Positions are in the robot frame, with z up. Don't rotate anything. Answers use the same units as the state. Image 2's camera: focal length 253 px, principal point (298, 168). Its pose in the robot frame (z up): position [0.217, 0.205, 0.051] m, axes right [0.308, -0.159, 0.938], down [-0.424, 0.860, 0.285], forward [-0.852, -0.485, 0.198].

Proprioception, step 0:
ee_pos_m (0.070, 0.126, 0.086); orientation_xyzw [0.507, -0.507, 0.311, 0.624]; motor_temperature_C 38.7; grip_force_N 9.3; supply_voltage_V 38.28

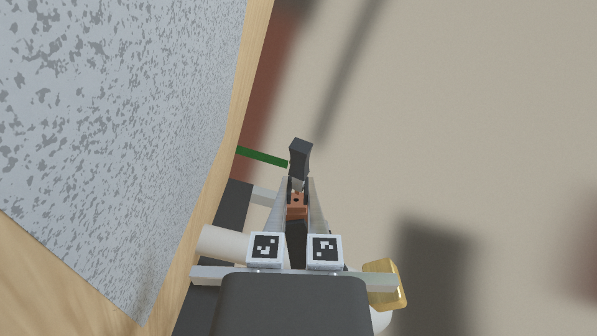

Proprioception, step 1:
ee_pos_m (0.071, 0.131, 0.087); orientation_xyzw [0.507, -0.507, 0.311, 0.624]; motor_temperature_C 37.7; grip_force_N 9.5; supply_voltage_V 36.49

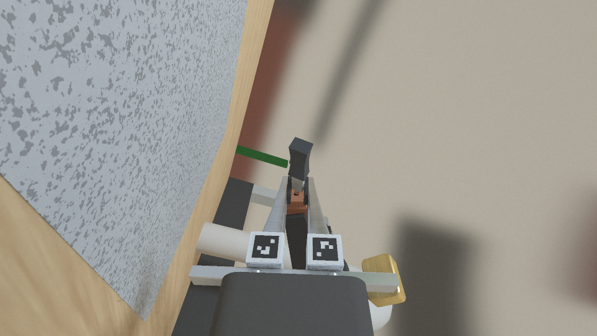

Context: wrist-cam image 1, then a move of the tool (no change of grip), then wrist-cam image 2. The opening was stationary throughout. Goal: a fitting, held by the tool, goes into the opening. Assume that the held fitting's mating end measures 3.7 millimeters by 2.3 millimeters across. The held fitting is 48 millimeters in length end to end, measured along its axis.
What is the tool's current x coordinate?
0.071 m

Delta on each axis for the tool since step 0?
(0.001, 0.005, 0.001)
